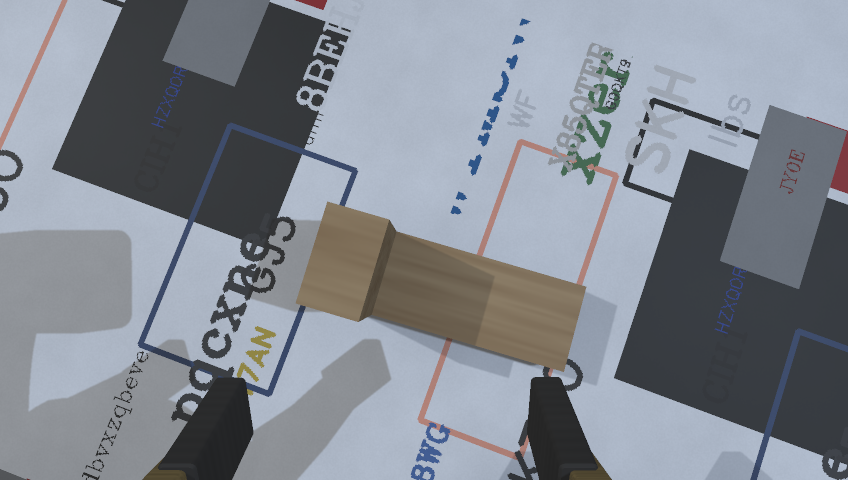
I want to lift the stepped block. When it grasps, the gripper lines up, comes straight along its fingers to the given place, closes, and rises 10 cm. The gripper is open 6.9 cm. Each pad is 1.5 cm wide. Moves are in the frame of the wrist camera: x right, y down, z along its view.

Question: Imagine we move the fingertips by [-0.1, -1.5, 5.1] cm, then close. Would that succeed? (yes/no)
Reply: yes

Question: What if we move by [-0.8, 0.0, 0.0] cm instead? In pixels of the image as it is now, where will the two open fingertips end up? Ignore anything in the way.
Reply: [216, 407] and [494, 407]

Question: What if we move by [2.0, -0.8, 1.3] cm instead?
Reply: [339, 361] and [592, 361]

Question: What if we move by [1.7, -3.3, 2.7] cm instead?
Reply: [337, 267] and [565, 266]
